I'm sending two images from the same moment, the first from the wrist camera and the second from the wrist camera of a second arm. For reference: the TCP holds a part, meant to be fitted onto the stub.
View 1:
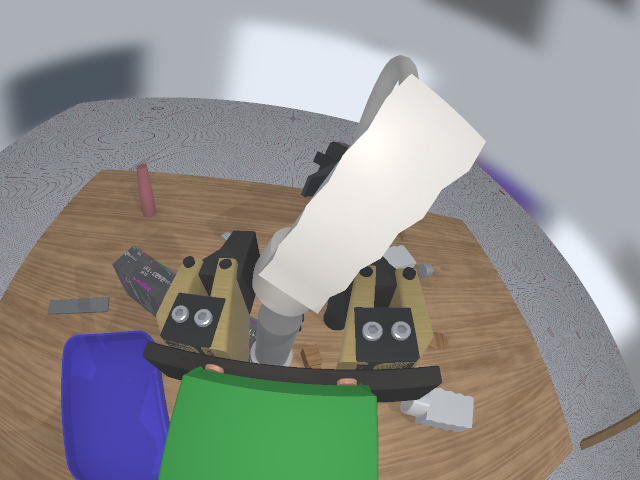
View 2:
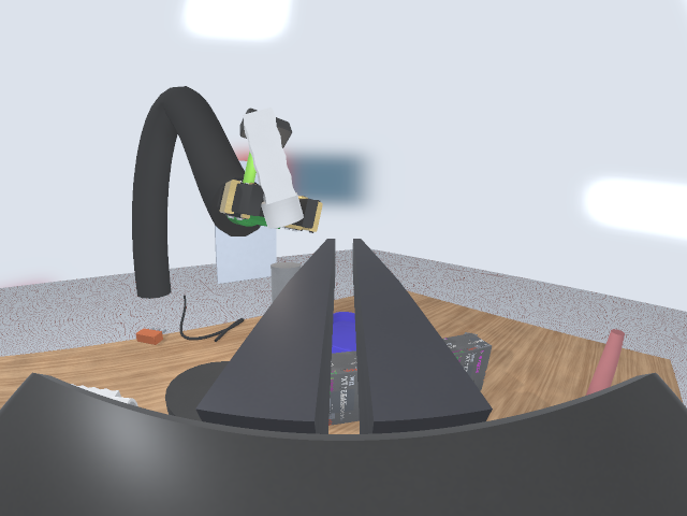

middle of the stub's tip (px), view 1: (280, 315)
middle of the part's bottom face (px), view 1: (283, 285)
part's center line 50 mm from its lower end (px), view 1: (353, 202)
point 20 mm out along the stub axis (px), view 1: (285, 295)
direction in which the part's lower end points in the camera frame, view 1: [-0.52, 0.63, 0.57]
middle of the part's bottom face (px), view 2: (285, 222)
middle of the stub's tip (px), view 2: (285, 264)
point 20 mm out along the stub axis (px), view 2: (285, 240)
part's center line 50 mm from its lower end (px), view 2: (268, 163)
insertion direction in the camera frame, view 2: [-0.02, 0.99, 0.17]
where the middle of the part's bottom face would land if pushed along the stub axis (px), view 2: (285, 263)
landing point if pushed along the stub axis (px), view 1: (275, 322)
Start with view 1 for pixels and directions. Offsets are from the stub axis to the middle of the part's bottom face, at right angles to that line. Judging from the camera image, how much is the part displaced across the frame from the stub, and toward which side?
1.9 mm toward the left
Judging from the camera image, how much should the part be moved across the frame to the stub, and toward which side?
1.9 mm toward the right
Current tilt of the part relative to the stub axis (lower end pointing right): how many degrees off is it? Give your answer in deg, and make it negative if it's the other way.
-18.1
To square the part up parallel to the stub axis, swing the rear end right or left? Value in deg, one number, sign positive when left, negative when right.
18.1
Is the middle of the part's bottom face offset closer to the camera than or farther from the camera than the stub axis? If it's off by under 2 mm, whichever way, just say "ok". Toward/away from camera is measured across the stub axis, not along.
closer
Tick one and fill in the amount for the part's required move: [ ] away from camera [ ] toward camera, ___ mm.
Away from camera, 5.2 mm
